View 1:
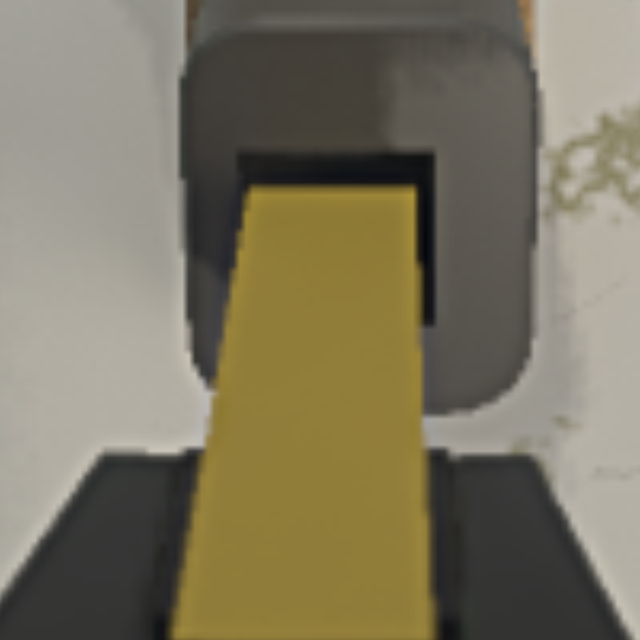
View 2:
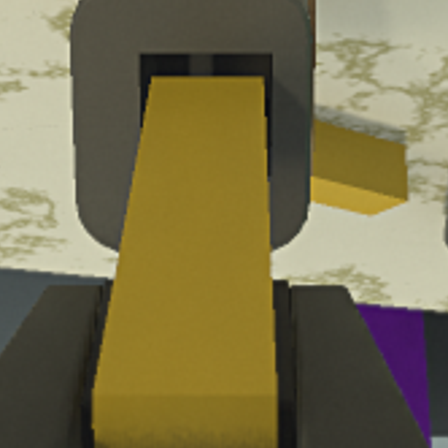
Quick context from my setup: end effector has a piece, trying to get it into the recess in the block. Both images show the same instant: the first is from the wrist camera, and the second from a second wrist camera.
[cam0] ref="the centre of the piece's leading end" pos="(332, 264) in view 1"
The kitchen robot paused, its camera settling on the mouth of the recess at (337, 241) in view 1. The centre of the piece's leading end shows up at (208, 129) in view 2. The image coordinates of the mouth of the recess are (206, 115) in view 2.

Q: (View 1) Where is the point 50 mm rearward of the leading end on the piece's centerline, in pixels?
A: (314, 559)
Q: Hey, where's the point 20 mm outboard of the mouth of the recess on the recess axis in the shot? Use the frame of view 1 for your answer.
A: (334, 335)
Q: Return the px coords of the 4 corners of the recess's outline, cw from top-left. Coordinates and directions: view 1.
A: (237, 151), (436, 150), (434, 327), (243, 327)
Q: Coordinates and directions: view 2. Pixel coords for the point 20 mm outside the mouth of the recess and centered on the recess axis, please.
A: (200, 178)
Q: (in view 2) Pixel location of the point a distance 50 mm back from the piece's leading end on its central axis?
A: (194, 335)
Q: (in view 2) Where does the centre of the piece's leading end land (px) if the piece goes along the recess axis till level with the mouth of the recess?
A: (209, 114)
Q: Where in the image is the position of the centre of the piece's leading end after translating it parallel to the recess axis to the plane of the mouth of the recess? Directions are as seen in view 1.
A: (333, 242)
